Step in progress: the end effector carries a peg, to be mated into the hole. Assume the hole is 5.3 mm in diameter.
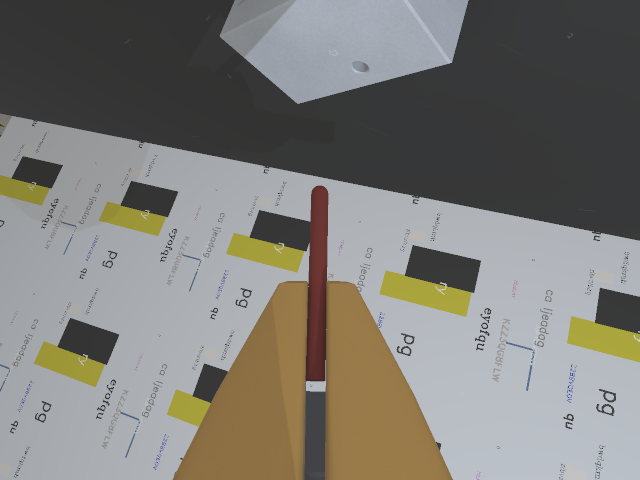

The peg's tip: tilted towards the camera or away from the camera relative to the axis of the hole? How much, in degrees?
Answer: away, 9°
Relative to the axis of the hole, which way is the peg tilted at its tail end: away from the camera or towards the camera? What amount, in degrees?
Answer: towards, 9°
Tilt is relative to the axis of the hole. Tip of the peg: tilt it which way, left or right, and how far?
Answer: 15° to the right
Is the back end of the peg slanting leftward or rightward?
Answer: It slants rightward.
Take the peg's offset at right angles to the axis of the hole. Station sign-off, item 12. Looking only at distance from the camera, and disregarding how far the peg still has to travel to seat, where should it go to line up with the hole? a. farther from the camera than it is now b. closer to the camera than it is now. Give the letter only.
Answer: a
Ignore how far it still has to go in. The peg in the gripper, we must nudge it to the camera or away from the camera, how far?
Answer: Away from the camera, 2 mm.
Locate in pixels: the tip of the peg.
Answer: (320, 186)
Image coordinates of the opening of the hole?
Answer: (360, 67)
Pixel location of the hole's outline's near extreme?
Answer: (361, 62)
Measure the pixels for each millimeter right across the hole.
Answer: 3.1
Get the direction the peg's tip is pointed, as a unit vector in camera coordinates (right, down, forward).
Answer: [0.02, -0.93, 0.38]
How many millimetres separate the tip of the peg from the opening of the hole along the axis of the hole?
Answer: 43 mm
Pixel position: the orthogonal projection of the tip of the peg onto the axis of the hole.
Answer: (320, 189)
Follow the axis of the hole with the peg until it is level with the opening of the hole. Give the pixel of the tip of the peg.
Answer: (360, 63)
